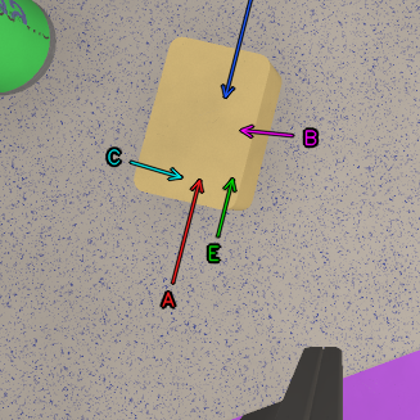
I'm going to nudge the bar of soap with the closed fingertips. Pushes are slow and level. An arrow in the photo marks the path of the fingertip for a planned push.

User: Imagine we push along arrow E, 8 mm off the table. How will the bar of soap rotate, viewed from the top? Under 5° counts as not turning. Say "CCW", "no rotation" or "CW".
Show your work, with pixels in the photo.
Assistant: The push goes from (217, 236) to (232, 179).
In the photo, it goes mostly up.
The center of mass is at (212, 127). Projected to the push's height, it's at (216, 129).
The push's line passes right of the center of mass.
Pushing up, right of the center of mass, turns it counterclockwise.
Answer: CCW
